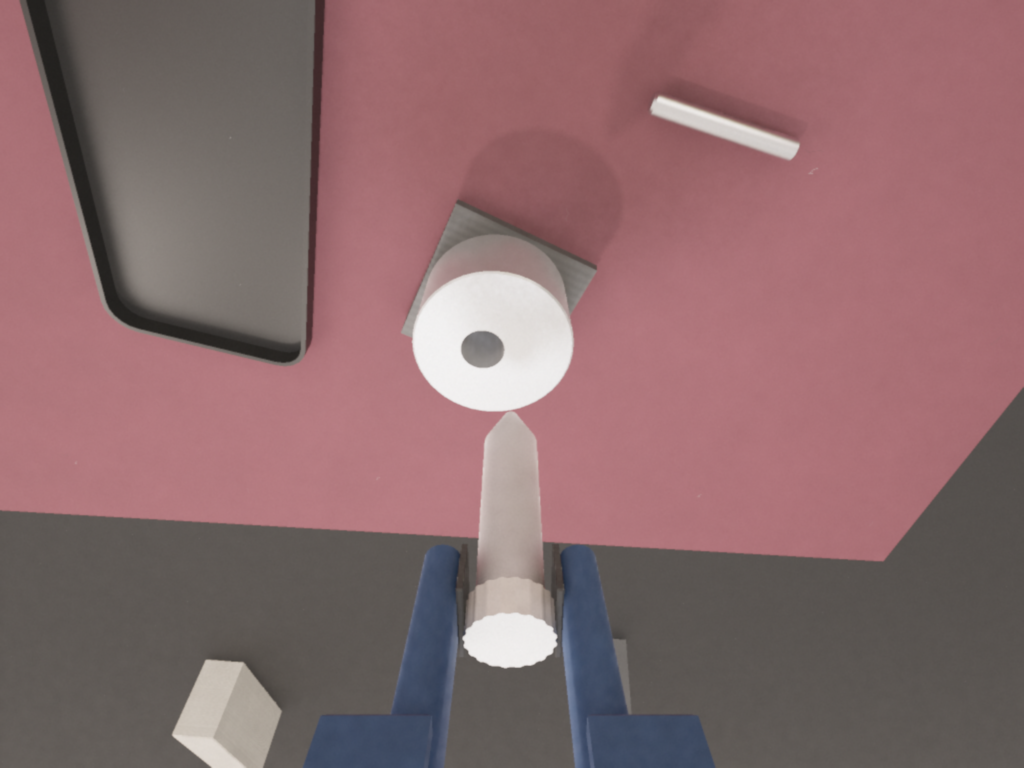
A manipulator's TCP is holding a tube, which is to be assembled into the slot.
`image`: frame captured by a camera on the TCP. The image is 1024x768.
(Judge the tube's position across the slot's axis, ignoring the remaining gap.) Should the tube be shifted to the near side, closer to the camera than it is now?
Yes
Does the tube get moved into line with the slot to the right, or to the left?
left
